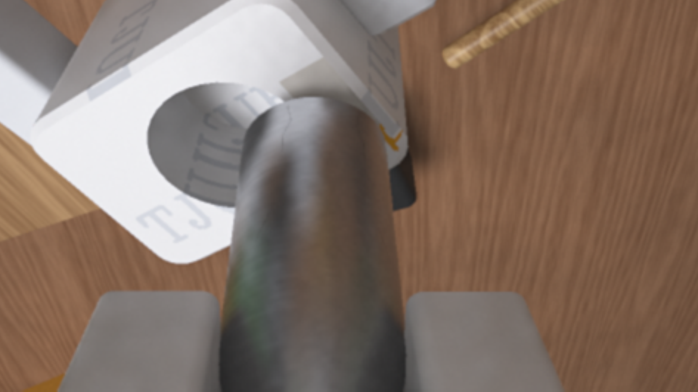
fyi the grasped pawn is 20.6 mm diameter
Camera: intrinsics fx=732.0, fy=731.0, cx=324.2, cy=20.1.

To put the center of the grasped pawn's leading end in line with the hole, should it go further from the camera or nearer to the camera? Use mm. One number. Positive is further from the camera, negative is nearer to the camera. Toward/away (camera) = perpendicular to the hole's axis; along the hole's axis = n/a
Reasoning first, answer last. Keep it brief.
Leading end at (314, 149), hole at (230, 148)
Gap along the axis ≈ 1.5 mm
Pushed straight in, it lands at (314, 142)
Its miss has a component of 18.5 px nearer to the camera
Scale that way ≈ 5.09 px/mm
Offset = 18.5 / 5.09 = 3.6 mm
Final answer: 3.6
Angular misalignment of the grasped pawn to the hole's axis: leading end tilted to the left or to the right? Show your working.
Leading end at (314, 149)
30 mm back along its center line: (312, 343)
If it were straight, that would be at (299, 337)
The difference has a component of 14.4 px to the right
At about 9.1 px/mm, that's 14.4 / 9.1 = 1.6 mm
Its rear end leans asin(1.6 / 30) = 3° that way, so its leading end points to the left
Final answer: left
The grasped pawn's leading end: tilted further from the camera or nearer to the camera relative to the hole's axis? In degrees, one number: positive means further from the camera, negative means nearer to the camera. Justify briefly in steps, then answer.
Leading end at (314, 149)
30 mm back along its center line: (312, 343)
If it were straight, that would be at (299, 337)
The difference has a component of 4.4 px further from the camera
At about 5.56 px/mm, that's 4.4 / 5.56 = 0.8 mm
Its rear end leans asin(0.8 / 30) = 2° that way, so its leading end points nearer to the camera
Final answer: -2
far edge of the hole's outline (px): (224, 207)
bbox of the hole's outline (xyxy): [147, 82, 314, 207]
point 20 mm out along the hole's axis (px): (206, 258)
